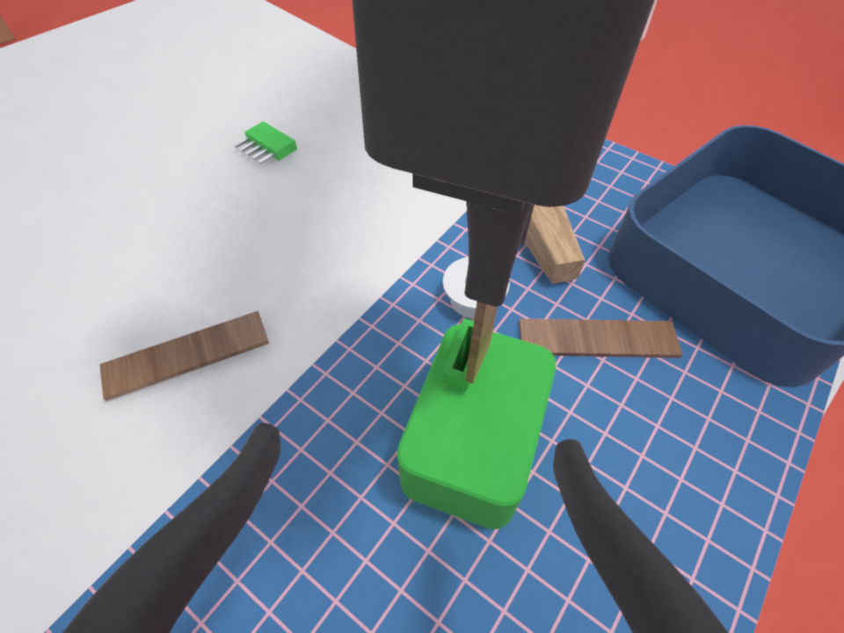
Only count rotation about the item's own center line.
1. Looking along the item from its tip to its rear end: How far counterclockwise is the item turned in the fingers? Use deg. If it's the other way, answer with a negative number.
3.6

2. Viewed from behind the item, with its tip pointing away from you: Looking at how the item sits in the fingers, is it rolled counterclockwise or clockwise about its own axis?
Clockwise
